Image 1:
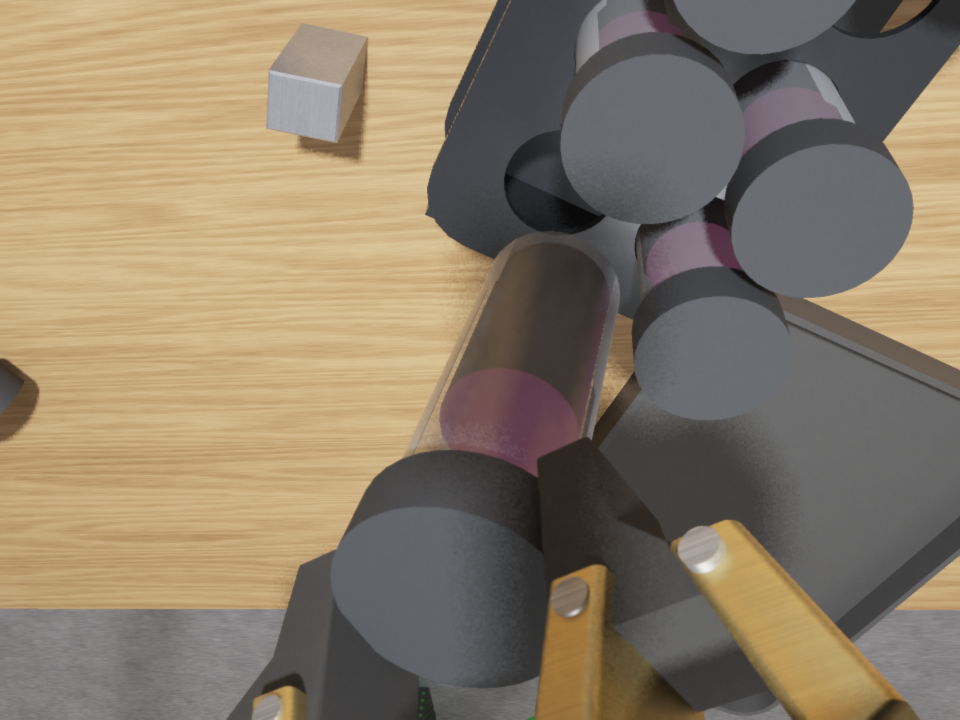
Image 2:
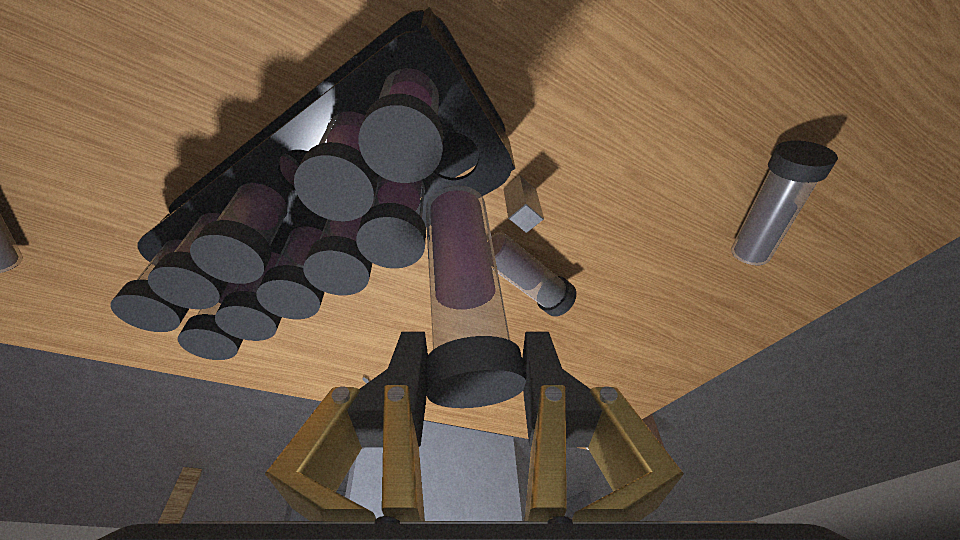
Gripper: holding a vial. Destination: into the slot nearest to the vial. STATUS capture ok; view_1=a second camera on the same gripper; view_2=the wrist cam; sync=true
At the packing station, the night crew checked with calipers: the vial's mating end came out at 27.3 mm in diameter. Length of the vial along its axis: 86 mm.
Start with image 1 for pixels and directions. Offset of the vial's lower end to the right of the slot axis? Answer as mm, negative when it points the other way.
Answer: -1

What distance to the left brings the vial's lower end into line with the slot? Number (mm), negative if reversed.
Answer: -1

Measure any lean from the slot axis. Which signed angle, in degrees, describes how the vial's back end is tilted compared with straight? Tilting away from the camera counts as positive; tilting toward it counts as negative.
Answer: -4.7°

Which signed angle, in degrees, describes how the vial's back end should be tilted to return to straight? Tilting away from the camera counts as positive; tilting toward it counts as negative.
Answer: +4.7°

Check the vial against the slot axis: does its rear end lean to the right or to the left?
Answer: left

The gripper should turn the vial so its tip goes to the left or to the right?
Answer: So the tip goes to the left.

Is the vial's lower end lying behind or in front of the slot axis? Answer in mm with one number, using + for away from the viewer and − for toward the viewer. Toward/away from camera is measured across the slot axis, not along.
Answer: 1

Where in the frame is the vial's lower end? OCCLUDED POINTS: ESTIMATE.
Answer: [553, 290]

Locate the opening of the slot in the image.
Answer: [561, 184]

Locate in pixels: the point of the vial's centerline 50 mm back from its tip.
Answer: [505, 436]

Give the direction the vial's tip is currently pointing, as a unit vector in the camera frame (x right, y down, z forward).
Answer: [0.22, -0.53, 0.82]

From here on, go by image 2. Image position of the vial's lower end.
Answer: [455, 207]

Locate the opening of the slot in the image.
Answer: [453, 157]

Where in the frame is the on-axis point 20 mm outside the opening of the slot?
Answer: [453, 177]

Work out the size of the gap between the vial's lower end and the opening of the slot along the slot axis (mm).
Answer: 46 mm

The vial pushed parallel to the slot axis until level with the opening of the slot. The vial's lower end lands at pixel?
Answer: [455, 157]

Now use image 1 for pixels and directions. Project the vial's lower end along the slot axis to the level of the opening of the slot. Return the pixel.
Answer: [557, 186]
